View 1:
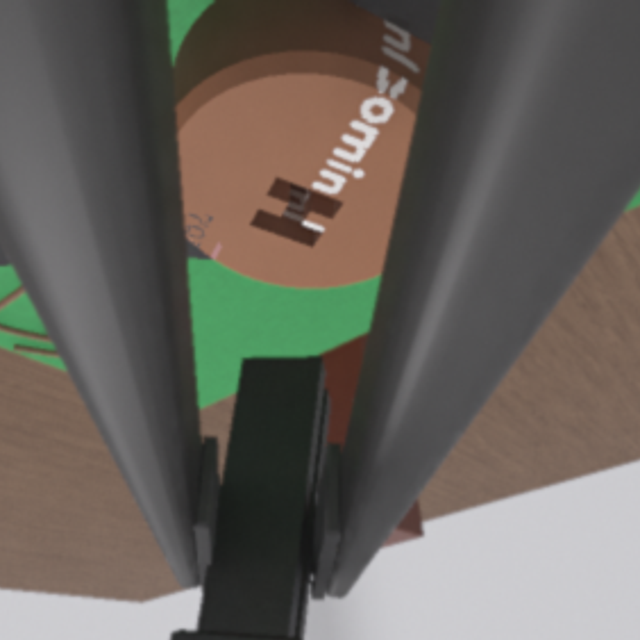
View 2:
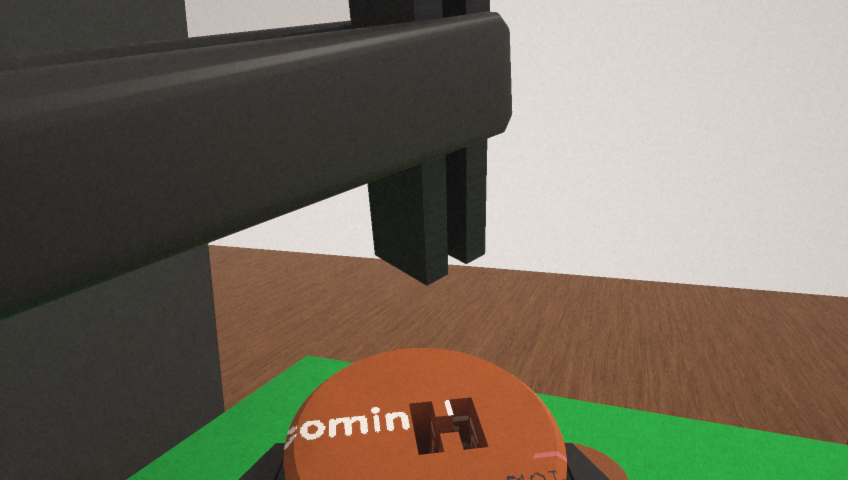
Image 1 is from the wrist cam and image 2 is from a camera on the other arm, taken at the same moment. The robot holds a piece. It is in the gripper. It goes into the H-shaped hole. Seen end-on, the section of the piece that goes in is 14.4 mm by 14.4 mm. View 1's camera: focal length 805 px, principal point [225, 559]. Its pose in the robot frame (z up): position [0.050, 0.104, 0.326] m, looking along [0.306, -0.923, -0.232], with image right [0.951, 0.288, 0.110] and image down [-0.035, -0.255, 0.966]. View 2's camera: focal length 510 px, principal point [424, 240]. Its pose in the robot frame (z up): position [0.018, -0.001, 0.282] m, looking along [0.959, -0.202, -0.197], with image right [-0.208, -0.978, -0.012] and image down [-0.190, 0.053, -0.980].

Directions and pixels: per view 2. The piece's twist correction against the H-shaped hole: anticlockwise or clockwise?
The twist correction is clockwise.
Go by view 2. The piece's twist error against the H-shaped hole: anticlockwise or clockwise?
The twist error is anticlockwise.
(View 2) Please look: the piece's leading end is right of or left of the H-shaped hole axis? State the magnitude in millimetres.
Left, 5.0 mm
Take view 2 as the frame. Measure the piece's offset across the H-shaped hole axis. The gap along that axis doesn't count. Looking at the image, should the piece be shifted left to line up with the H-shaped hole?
No
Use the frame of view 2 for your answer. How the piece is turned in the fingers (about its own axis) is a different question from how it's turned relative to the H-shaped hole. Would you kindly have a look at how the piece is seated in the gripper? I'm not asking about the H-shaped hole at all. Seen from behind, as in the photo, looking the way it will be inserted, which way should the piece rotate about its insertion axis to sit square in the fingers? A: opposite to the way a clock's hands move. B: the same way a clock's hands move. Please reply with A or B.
B
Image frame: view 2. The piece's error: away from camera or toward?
Toward the camera.
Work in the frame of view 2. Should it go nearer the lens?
No
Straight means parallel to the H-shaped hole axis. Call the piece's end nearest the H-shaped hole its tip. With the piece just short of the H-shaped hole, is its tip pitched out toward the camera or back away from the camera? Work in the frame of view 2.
Back away from the camera
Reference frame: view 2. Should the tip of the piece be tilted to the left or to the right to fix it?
The tip should be tilted to the left.
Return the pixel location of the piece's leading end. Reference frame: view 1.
[287, 381]
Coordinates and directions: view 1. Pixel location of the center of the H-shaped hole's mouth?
[295, 214]
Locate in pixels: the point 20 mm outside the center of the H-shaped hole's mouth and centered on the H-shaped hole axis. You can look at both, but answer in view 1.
[286, 296]
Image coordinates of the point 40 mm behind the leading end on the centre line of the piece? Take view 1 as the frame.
[259, 581]
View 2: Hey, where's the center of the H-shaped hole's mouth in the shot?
[446, 424]
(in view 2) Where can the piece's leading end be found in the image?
[429, 254]
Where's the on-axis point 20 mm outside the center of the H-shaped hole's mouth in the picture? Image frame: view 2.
[451, 350]
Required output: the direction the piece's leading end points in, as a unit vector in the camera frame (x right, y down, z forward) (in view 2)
[0.04, 0.87, 0.49]
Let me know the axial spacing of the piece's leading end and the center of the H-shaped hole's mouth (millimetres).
41.8 mm
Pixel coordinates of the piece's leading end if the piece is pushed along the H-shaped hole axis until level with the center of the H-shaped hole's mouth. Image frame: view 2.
[423, 425]
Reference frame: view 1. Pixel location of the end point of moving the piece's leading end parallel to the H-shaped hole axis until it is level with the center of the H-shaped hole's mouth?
[307, 198]
